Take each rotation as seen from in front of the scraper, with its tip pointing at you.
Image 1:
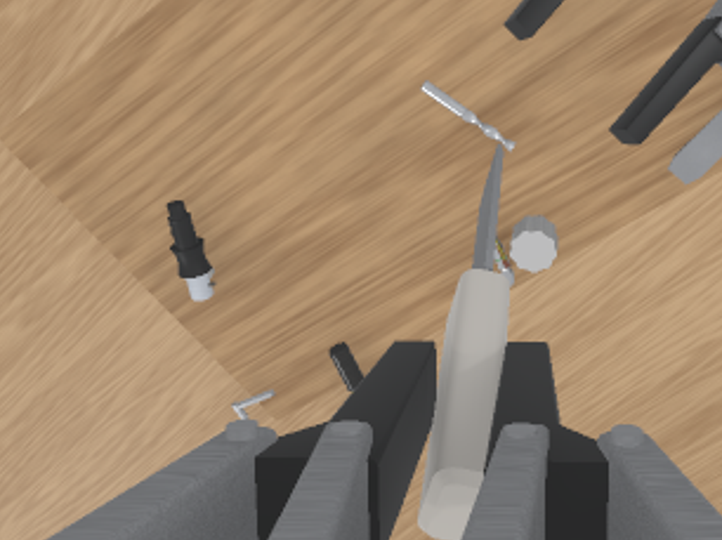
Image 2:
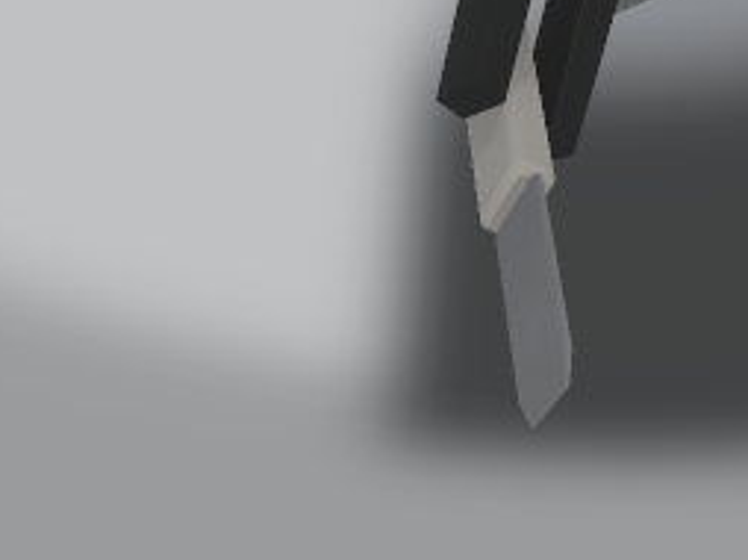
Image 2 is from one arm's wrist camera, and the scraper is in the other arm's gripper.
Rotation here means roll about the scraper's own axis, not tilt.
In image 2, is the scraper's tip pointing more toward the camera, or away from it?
toward
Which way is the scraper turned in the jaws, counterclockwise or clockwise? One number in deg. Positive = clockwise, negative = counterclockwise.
-16
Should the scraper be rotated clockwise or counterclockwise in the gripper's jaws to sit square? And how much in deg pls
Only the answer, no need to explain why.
clockwise, 16 degrees
